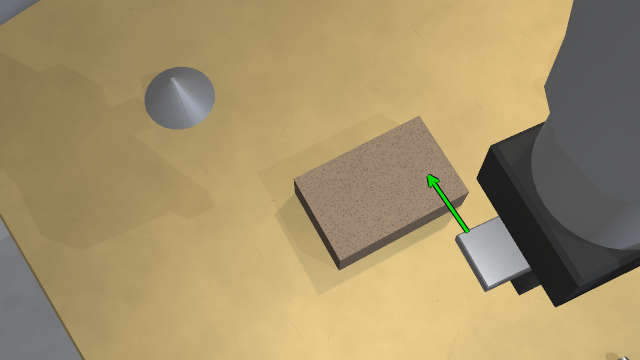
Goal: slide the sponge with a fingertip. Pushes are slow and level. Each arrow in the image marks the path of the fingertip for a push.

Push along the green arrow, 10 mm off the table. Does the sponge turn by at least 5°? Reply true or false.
true
